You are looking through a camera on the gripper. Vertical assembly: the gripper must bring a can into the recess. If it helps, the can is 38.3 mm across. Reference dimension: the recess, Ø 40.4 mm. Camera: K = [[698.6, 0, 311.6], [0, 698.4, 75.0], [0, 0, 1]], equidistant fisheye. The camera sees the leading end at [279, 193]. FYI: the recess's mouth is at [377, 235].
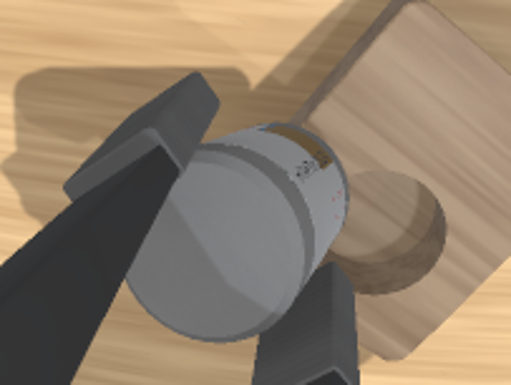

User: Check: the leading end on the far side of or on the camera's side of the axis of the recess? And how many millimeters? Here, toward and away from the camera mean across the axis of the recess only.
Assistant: camera's side, 18.1 mm

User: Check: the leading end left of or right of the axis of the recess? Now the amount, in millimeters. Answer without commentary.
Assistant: left, 26.7 mm

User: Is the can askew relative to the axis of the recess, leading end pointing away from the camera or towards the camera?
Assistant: away

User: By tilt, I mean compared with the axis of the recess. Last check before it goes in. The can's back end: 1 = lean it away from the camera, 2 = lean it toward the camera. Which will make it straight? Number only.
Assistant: 1

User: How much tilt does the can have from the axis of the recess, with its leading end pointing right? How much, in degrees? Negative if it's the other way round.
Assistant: 10

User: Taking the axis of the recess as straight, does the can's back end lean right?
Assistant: no

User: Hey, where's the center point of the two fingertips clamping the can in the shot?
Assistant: [243, 207]

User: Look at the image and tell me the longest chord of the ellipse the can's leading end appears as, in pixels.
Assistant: 128 px

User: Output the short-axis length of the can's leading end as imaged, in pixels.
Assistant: 121 px

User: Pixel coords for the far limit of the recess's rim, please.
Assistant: [377, 295]

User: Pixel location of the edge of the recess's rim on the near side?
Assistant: [376, 170]

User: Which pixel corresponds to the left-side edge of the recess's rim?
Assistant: [307, 237]

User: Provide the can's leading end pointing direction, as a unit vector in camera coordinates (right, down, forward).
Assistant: [0.20, -0.03, 0.98]

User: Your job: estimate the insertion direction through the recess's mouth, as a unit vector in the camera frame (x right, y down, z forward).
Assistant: [0.01, -0.22, 0.98]

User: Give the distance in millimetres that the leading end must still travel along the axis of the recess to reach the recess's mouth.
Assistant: 9.7 mm

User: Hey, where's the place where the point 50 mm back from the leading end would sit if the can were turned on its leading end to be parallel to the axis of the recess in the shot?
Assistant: [265, 286]

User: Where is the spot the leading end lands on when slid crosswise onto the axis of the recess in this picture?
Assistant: [380, 250]

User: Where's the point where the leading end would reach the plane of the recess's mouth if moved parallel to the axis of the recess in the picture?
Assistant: [281, 180]
